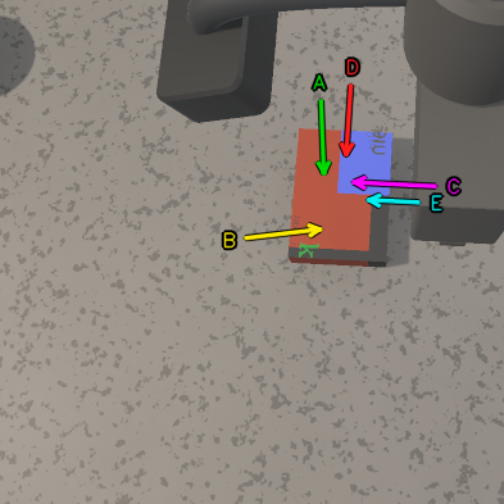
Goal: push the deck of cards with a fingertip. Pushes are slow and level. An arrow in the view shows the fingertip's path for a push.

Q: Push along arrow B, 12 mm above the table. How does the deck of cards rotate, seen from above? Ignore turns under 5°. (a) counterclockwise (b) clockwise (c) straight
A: a
